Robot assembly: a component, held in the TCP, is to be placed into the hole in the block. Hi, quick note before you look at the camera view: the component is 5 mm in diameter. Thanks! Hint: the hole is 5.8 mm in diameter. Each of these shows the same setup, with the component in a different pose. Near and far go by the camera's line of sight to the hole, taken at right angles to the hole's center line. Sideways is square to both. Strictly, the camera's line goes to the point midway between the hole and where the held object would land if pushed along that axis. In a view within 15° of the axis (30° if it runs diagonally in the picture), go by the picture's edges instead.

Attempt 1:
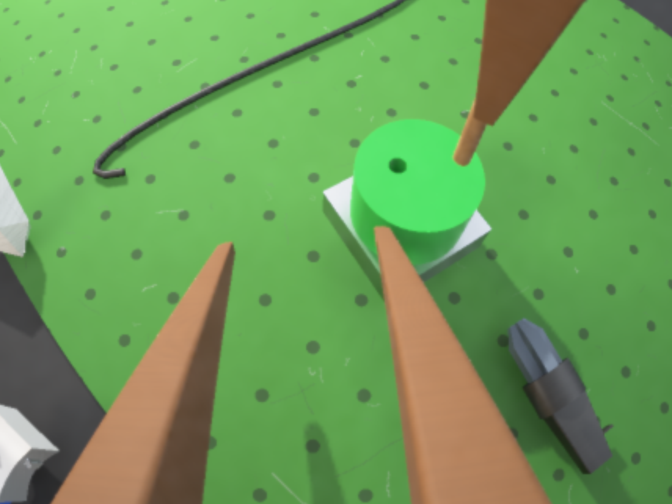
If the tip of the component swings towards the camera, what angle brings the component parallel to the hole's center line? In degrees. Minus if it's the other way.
0
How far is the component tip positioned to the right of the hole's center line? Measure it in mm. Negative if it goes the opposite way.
+17
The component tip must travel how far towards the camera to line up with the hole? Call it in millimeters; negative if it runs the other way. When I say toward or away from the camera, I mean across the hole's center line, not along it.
-1
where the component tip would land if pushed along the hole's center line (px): (449, 187)

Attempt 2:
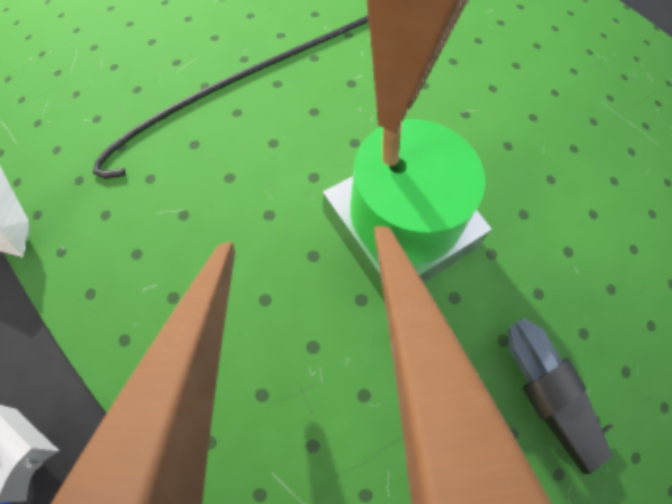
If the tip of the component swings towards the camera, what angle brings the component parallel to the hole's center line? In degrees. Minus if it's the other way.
+2
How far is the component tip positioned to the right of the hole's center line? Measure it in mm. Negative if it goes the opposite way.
-3
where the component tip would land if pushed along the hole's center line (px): (389, 163)

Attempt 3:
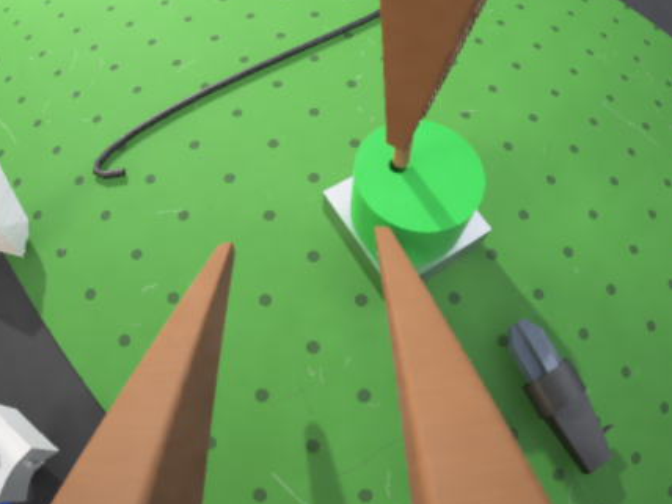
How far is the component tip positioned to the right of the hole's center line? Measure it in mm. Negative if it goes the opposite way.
+1
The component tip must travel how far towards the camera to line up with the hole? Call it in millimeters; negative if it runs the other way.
+1
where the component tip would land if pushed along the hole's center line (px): (400, 163)

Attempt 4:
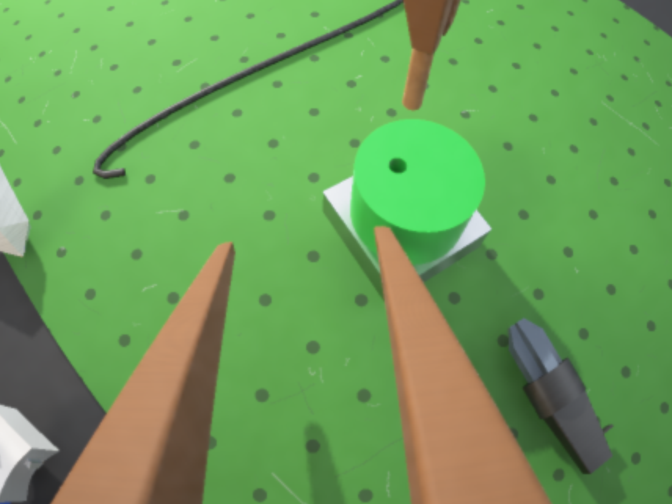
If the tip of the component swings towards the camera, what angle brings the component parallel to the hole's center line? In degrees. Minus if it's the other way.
0
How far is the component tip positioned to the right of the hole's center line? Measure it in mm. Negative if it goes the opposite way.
0
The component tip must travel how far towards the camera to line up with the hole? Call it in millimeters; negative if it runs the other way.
0
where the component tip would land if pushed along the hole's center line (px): (397, 165)

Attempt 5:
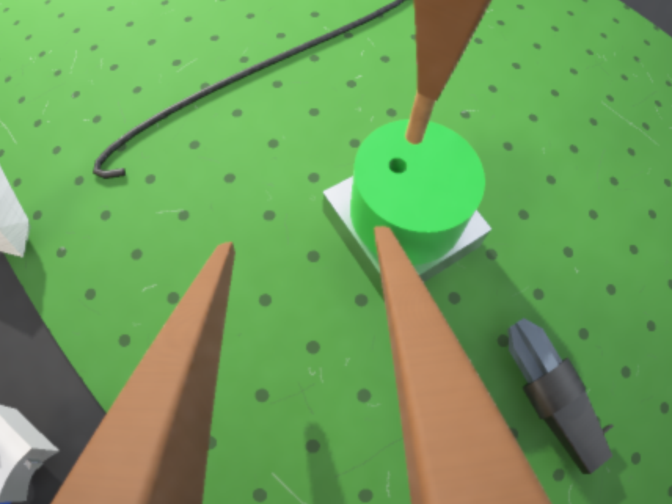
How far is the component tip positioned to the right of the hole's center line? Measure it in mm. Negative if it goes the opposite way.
+3
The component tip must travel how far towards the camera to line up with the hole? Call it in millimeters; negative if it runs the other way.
0
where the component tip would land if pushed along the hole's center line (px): (406, 168)

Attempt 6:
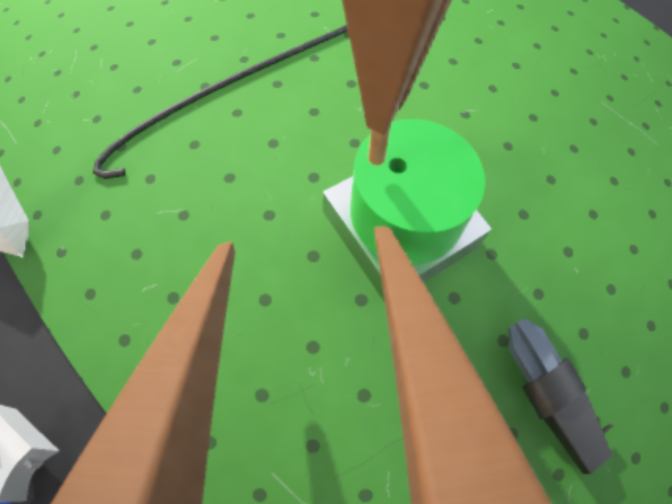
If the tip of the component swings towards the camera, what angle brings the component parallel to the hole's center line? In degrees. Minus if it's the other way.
+3
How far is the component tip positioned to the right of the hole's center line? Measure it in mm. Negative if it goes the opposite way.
-7
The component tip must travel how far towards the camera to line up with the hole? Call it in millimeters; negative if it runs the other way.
-2
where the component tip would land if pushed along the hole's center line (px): (375, 167)

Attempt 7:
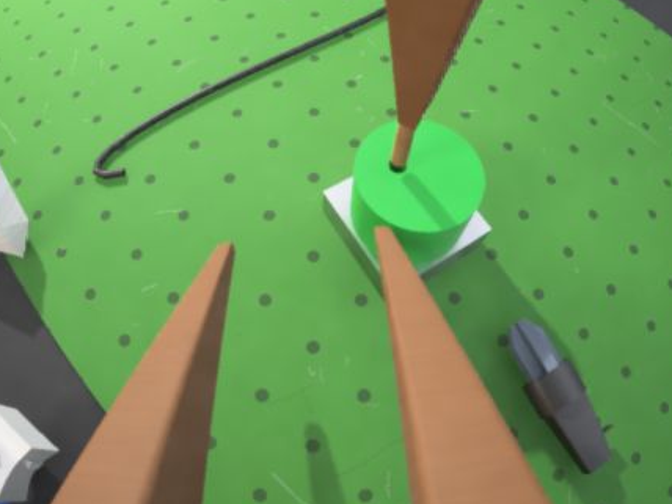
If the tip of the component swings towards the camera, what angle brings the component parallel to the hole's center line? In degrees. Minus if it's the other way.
0
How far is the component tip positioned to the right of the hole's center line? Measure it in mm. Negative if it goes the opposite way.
0
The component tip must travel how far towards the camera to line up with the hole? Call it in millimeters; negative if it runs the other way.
0
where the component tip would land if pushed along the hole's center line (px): (397, 165)
